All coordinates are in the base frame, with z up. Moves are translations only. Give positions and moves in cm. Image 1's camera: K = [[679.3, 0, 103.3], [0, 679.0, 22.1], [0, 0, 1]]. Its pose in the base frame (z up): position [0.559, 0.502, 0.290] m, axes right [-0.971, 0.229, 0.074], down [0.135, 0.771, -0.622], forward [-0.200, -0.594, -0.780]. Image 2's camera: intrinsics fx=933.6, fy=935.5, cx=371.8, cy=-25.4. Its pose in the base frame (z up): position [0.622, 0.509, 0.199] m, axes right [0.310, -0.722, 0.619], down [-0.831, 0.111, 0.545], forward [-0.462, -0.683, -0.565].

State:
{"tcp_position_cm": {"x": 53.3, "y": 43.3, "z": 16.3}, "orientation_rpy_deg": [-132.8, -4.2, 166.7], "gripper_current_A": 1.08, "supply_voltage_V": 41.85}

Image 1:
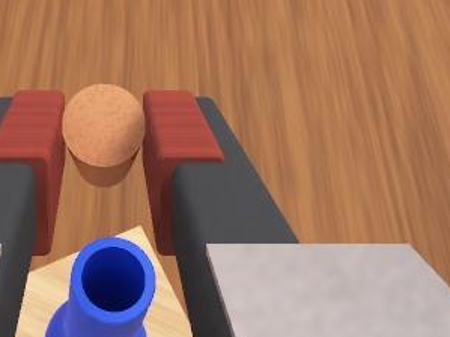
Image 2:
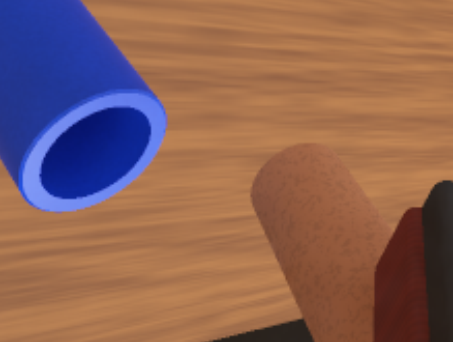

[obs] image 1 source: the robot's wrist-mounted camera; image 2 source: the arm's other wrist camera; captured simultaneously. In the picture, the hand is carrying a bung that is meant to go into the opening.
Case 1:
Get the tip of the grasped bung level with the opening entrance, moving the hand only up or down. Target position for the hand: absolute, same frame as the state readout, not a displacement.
{"x": 53.3, "y": 43.3, "z": 14.9}

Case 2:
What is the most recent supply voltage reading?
41.85 V

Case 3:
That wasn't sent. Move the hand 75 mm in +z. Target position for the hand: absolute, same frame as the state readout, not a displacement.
{"x": 53.3, "y": 43.3, "z": 23.8}
